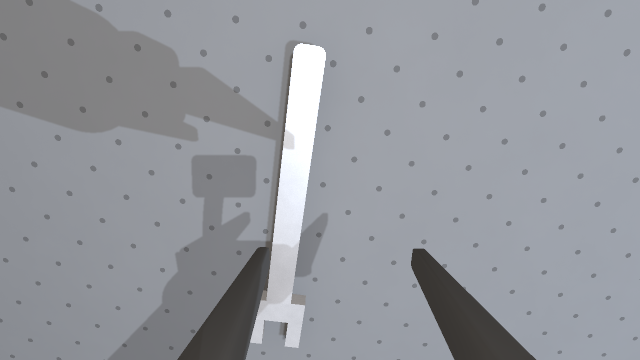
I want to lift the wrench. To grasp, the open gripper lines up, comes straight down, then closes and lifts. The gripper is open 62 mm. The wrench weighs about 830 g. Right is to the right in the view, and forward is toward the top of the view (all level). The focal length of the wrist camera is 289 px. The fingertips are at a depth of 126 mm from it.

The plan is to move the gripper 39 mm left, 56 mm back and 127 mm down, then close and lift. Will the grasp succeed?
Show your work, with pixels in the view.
Open fingertips: (252, 231) and (320, 231)
Their height above the table: 6 mm
Way in: clear.
The fingers overlap it by 8 mm from their tips.
Width at the pads: 24 mm
Once gripped, the pads press on it about 5° from head-on.
Weight: about 830 g
Center of mass: (287, 230), 1 mm horizontally from the middle of where it's gripped
The pads can hold that.
Answer: Yes
